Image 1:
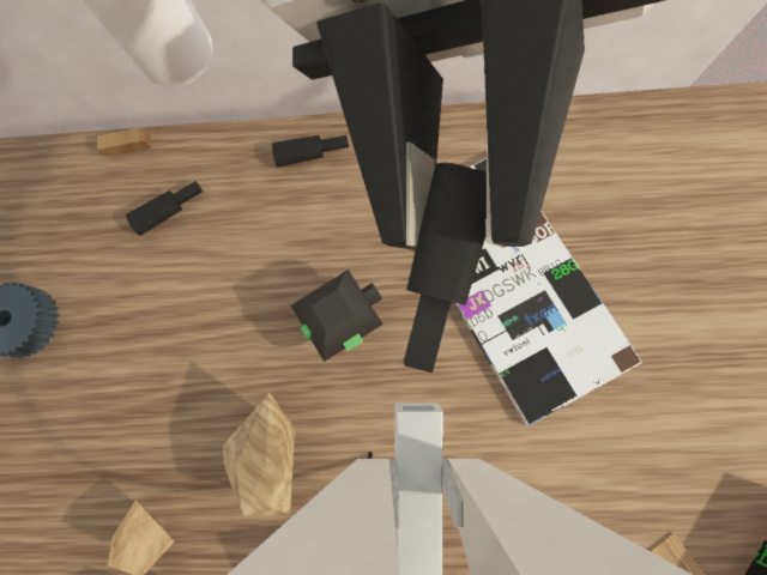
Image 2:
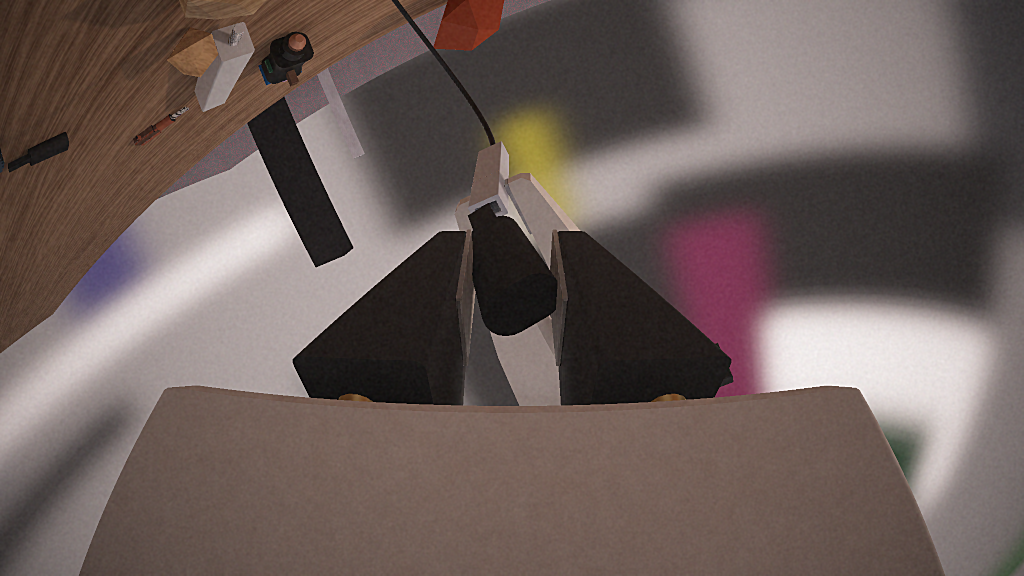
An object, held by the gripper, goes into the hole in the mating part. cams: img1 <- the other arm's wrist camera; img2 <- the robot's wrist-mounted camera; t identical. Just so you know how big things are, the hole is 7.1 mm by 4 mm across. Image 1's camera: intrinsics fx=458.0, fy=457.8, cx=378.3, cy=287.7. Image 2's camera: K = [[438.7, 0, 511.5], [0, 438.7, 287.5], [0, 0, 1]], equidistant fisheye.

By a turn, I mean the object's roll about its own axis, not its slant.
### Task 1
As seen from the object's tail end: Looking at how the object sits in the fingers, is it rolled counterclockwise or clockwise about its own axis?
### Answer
Counterclockwise
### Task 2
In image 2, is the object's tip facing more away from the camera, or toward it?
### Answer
Away
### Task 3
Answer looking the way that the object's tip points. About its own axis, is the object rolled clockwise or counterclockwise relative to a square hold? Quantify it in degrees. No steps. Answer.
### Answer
28° counterclockwise
